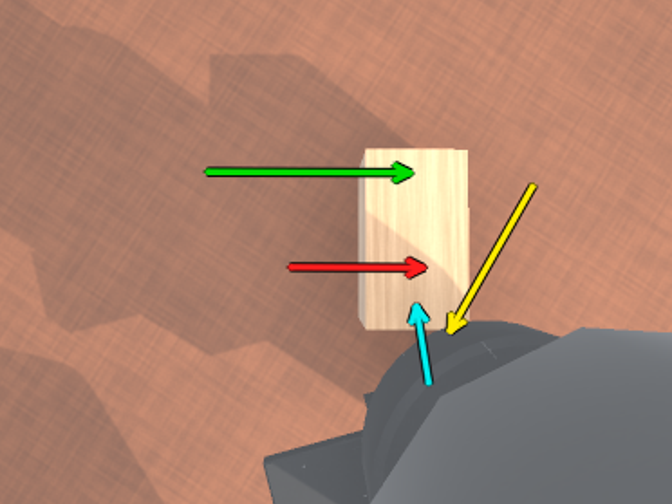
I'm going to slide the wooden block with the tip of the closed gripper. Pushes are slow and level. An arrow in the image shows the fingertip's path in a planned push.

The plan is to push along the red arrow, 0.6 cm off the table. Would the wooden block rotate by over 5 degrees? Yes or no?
Yes
